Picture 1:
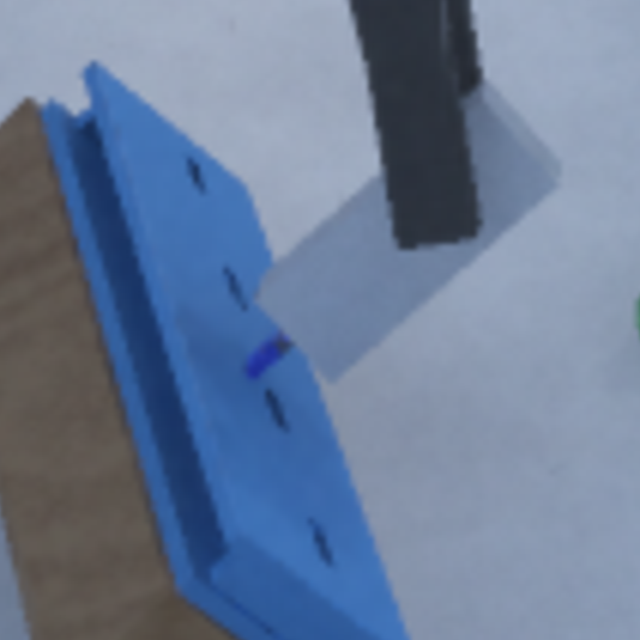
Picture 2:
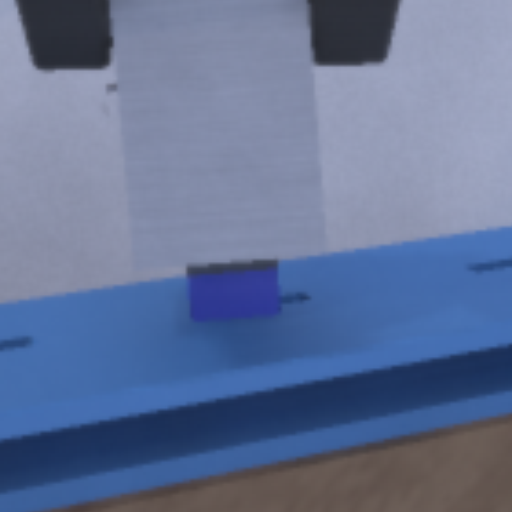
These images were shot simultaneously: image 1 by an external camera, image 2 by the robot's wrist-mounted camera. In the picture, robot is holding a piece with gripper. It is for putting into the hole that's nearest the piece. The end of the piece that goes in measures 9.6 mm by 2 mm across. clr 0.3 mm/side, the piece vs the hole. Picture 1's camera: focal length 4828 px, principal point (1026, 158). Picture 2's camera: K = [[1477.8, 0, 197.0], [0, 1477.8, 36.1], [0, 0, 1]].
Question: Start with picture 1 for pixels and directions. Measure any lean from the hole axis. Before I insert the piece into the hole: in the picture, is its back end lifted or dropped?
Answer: Dropped
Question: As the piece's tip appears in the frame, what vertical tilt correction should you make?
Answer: Tip tilted down
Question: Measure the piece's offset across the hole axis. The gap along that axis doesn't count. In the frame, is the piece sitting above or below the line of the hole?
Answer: Above
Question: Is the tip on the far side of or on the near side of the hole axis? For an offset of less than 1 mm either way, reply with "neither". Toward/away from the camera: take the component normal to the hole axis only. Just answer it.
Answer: Far side
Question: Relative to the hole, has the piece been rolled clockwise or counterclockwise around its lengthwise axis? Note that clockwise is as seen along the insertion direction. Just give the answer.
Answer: Clockwise
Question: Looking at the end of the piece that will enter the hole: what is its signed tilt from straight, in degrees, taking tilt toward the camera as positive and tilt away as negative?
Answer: 4°
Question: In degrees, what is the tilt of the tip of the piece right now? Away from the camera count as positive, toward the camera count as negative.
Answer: -4°
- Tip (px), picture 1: (250, 368)
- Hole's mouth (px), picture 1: (276, 409)
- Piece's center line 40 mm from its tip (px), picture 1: (495, 155)
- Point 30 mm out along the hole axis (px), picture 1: (450, 242)
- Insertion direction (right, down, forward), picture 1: [-0.73, 0.68, 0.11]
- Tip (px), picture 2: (236, 315)
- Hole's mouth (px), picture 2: (265, 302)
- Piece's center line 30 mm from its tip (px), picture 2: (211, 36)
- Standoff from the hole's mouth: 0.5 mm
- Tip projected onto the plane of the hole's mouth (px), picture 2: (236, 320)
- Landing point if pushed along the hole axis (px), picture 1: (248, 371)
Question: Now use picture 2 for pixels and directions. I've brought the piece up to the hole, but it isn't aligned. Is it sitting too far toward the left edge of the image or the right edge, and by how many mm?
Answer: The left edge, 3.2 mm
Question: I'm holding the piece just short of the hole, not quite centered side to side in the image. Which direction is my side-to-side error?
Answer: Leftward.
